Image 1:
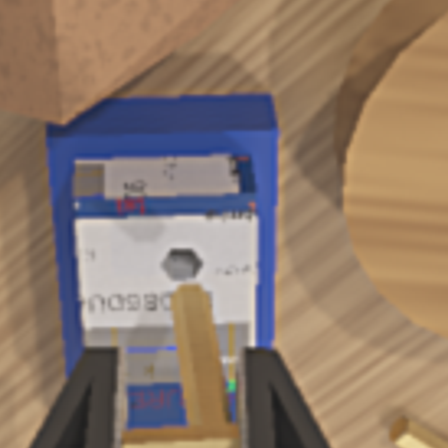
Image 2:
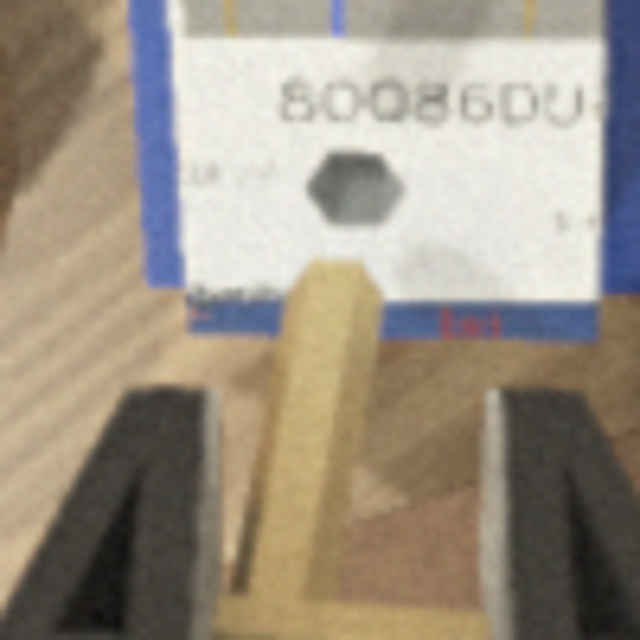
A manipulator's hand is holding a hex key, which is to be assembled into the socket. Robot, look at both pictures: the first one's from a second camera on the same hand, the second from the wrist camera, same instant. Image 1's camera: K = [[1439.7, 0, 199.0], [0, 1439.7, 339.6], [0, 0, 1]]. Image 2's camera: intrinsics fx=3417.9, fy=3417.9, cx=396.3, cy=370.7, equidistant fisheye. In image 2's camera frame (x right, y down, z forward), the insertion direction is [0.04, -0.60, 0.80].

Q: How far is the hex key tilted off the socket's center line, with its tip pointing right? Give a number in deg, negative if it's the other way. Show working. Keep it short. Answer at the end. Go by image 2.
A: Tip at x=337, y=289
30 mm back along its center line: x=278, y=611
If it were straight, that would be at x=309, y=612
The difference has a component of 30.1 px left
At about 18.48 px/mm, that's 30.1 / 18.48 = 1.6 mm
Its tail end leans asin(1.6 / 30) = 3° that way, so its tip points right
So: 3
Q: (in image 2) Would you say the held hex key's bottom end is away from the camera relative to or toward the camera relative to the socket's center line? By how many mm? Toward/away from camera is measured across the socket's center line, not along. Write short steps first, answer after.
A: Image 2: tip at x=337, y=289, socket at x=355, y=189
Image 1: tip at x=189, y=296, socket at x=182, y=264
Let g be the gap along the axis, d the offset away from image 2's camera, and s the offset to the right in image 2
s ≈ -0.6 mm
In image 2 it looks 6.1 mm out along the axis: 0.56 g + 0.83 d = 6.1
In image 1 it looks 4.6 mm out along the axis: 0.56 g - 0.82 d - 0.11 s = 4.6
Solving: g = 9.5 mm, d = 0.9 mm
So: 0.9 mm away
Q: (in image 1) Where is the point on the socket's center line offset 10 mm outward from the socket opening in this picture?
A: x=184, y=303
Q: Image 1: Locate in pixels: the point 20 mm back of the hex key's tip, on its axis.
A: x=203, y=382
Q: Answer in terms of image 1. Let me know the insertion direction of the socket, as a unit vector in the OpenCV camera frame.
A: [-0.05, -0.60, 0.80]
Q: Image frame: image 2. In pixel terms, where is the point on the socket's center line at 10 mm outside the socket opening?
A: x=347, y=281
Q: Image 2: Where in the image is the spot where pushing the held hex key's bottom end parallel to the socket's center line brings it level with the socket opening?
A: x=344, y=201
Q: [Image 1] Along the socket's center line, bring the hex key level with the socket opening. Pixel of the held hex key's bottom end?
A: x=186, y=259
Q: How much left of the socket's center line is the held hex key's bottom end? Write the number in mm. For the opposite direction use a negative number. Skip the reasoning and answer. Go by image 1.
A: -0.7
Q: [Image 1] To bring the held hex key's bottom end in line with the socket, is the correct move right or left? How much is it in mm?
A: 0.7 mm left
